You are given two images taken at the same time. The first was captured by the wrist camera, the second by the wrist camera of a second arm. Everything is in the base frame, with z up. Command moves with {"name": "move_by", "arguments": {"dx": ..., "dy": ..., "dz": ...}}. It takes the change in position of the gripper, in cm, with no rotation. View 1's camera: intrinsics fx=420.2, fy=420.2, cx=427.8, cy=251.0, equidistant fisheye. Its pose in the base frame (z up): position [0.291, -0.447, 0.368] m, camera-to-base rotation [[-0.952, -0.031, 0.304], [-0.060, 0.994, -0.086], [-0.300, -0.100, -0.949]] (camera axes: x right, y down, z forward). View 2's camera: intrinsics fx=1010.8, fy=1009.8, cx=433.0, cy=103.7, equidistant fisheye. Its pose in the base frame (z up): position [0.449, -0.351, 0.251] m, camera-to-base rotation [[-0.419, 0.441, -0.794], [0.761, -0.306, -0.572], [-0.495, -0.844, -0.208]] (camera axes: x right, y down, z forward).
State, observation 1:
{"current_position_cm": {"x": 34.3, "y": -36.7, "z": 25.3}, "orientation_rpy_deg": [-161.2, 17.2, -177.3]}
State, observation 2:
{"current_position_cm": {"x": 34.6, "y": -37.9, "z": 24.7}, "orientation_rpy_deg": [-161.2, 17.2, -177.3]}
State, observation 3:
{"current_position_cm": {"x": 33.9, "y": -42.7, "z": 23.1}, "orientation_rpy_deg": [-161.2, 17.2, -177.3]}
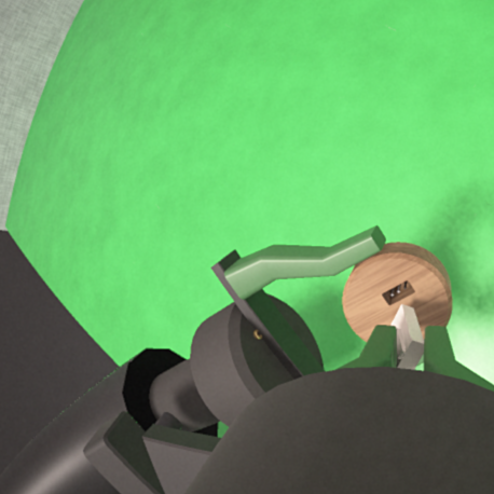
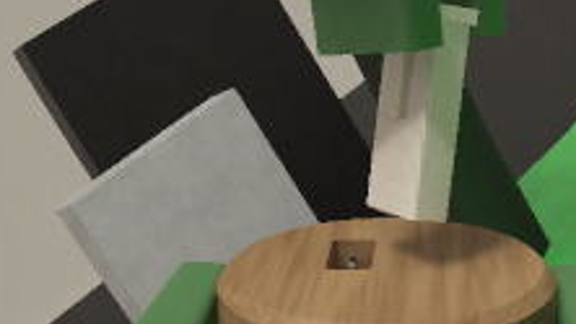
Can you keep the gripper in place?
{"name": "move_by", "arguments": {"dx": 0.0, "dy": 0.0, "dz": 0.0}}
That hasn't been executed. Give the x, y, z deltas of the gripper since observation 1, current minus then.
{"x": -0.4, "y": -6.0, "z": -2.2}
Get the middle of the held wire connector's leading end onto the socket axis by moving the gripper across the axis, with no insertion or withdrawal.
{"name": "move_by", "arguments": {"dx": 0.1, "dy": -0.7, "dz": 0.4}}
